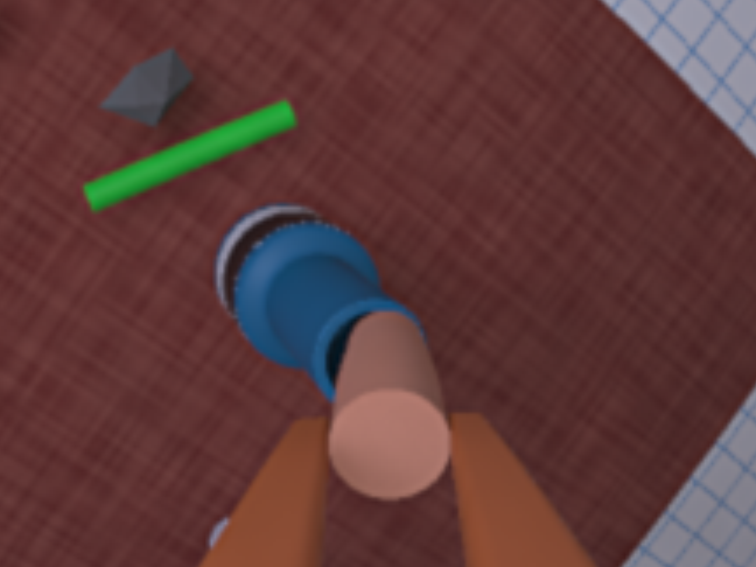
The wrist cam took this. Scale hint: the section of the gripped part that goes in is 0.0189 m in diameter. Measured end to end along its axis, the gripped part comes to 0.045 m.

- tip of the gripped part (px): (386, 346)
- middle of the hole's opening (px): (372, 358)
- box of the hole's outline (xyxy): [325, 311, 418, 404]
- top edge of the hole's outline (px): (372, 311)
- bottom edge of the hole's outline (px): (372, 404)
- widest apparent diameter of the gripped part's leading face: 74 px
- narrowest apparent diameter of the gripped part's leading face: 69 px
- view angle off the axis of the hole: 24°
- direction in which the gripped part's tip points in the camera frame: [-0.02, -0.33, 0.94]
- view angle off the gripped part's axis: 21°
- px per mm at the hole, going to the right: 4.7
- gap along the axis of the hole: 2.4 mm
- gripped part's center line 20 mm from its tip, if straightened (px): (419, 376)
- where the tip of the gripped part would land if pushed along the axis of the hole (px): (382, 342)
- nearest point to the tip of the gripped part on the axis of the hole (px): (375, 361)
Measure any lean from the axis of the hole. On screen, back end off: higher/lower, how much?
Lower, 4°
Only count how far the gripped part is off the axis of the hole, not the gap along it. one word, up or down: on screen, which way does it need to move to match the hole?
down
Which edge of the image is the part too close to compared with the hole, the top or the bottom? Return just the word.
top
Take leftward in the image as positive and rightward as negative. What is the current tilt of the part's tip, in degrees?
-17°
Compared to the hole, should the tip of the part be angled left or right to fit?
Left.
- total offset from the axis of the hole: 3.8 mm
